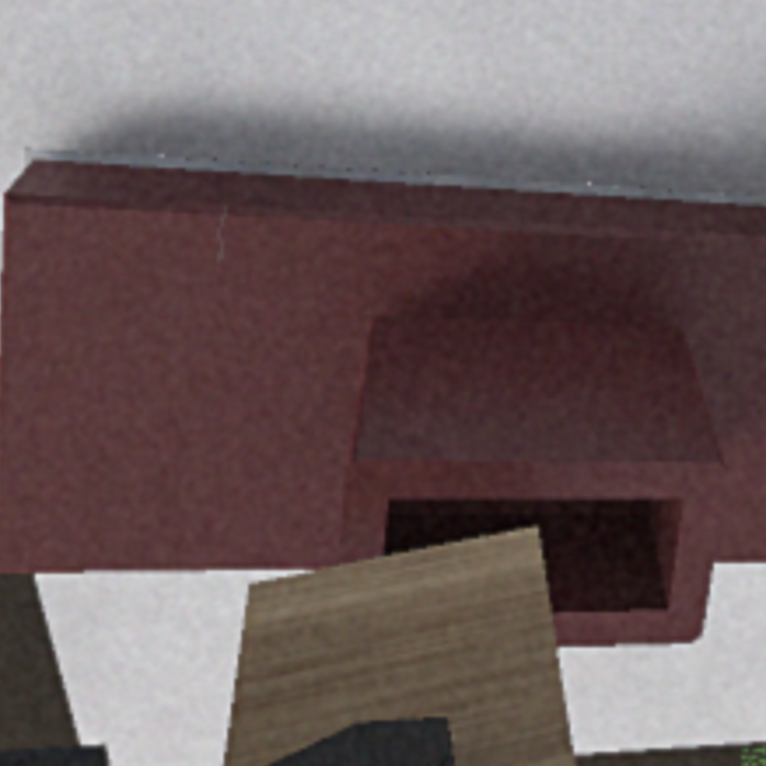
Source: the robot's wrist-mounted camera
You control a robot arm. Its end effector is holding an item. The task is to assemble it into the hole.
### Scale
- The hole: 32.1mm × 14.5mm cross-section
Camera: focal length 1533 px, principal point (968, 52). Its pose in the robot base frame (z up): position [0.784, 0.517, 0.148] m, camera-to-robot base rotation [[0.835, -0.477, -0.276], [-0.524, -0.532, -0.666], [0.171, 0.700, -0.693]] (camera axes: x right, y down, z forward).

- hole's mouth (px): (533, 556)
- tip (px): (402, 596)
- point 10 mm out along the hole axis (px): (537, 608)
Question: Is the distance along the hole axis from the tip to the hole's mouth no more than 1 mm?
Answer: no
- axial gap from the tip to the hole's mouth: 10.9 mm
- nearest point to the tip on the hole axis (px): (537, 613)
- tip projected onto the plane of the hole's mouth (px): (407, 538)
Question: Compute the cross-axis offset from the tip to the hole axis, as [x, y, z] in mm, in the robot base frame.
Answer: [7.3, -11.8, 1.2]
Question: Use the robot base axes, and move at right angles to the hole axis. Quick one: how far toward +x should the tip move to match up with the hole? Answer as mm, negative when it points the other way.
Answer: +7.3
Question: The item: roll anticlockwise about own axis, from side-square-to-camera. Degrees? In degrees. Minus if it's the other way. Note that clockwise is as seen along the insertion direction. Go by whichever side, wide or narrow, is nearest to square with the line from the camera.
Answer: +5
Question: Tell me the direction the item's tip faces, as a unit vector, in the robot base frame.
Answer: [-0.41, -0.28, -0.87]
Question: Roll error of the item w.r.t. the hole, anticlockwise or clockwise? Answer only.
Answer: anticlockwise
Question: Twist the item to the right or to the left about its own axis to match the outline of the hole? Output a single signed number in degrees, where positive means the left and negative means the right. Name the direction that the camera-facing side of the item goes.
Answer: -11
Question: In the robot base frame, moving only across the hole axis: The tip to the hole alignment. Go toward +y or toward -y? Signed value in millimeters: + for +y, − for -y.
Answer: -11.8
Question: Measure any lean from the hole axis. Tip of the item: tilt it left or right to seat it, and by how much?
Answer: Right by 3°
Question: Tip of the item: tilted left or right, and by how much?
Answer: Left by 3°
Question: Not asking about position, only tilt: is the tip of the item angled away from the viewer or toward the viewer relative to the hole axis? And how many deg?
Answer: toward, 1°
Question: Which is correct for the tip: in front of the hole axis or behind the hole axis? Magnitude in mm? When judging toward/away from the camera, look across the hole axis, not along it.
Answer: in front, 3.6 mm
